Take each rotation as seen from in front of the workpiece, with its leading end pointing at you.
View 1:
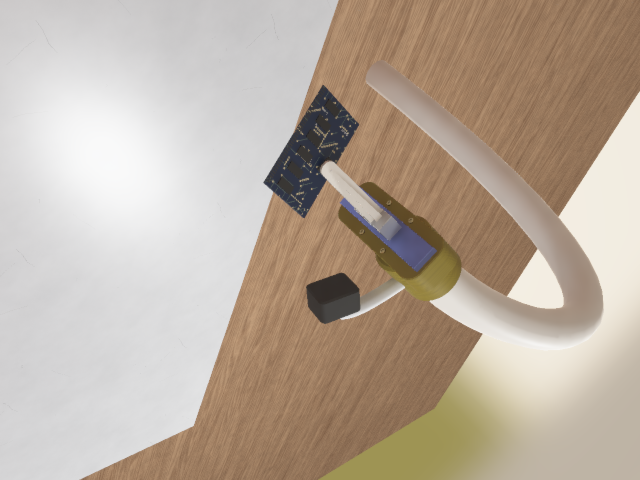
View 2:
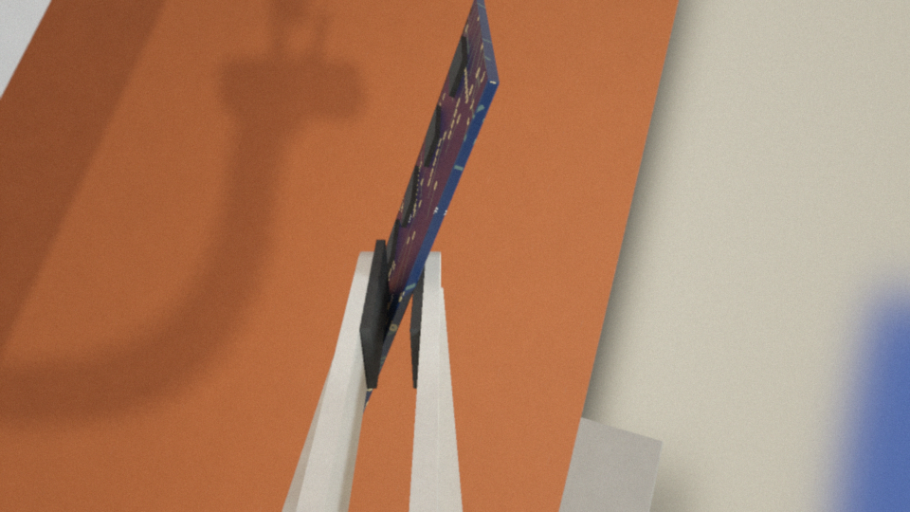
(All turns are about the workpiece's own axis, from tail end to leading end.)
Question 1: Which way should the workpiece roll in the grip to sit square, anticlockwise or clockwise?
Clockwise
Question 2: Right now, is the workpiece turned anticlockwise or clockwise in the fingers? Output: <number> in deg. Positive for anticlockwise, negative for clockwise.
20
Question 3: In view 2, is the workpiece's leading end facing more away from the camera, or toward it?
Away
